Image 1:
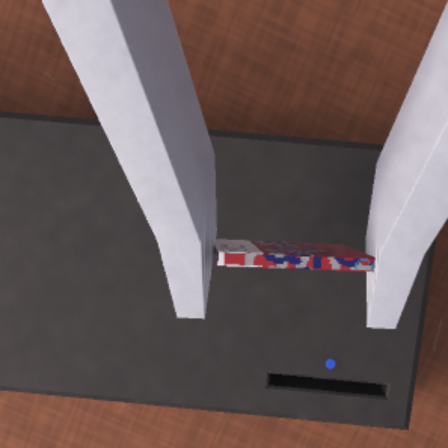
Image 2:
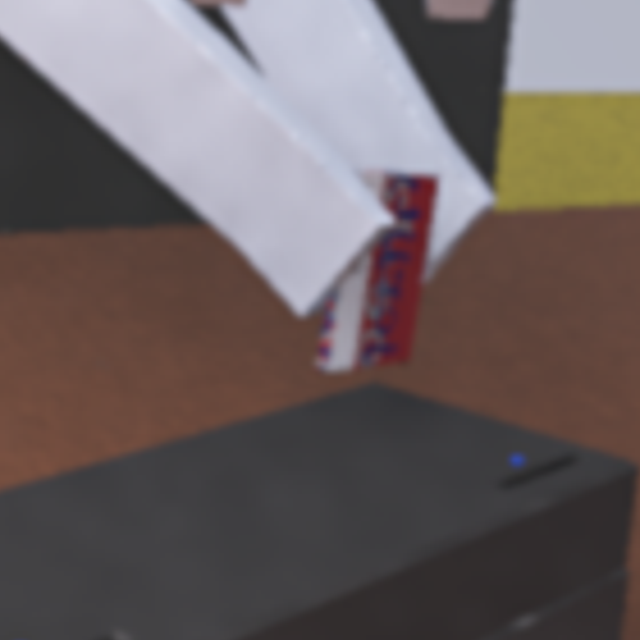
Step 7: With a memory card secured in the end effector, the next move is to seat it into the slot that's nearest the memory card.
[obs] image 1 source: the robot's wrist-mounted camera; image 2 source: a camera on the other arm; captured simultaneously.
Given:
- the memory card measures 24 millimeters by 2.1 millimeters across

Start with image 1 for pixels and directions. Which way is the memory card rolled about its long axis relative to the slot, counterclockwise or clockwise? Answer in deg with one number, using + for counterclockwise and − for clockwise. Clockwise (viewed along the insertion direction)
2
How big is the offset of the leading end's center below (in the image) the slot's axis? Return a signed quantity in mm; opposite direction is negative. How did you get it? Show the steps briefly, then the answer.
Leading end at (276, 247), slot at (327, 385)
Gap along the axis ≈ 13.1 mm
Pushed straight in, it lands at (278, 243)
Its miss has a component of 141.0 px up in the image
Scale that way ≈ 4.95 px/mm
Offset = 141.0 / 4.95 = 28.5 mm
Final answer: -28.5
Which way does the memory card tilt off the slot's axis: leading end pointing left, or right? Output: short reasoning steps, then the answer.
Leading end at (276, 247)
30 mm back along its center line: (295, 260)
If it were straight, that would be at (272, 257)
The difference has a component of 23.4 px right
At about 6.61 px/mm, that's 23.4 / 6.61 = 3.5 mm
Its rear end leans asin(3.5 / 30) = 7° that way, so its leading end points left
Final answer: left
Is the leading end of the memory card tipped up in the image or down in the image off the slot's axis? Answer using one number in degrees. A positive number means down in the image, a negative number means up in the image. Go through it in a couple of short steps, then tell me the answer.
Leading end at (276, 247)
30 mm back along its center line: (295, 260)
If it were straight, that would be at (272, 257)
The difference has a component of 2.9 px down in the image
At about 6.75 px/mm, that's 2.9 / 6.75 = 0.4 mm
Its rear end leans asin(0.4 / 30) = 1° that way, so its leading end points up in the image
Final answer: -1
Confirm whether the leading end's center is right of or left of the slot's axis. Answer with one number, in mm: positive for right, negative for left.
-10.6
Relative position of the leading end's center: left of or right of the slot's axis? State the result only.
left
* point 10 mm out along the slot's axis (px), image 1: (329, 395)
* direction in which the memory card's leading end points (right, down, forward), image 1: [-0.06, -0.29, 0.96]
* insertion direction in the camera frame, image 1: [0.06, -0.28, 0.96]
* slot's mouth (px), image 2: (541, 469)
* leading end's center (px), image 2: (364, 365)
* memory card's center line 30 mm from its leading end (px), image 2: (394, 185)
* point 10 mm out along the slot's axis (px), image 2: (548, 410)
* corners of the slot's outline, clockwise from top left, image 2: (492, 484), (573, 452), (586, 456), (506, 488)
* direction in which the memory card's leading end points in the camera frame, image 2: [-0.15, 0.98, 0.15]
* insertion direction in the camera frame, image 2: [-0.07, 0.97, 0.23]
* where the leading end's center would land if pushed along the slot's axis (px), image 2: (357, 440)
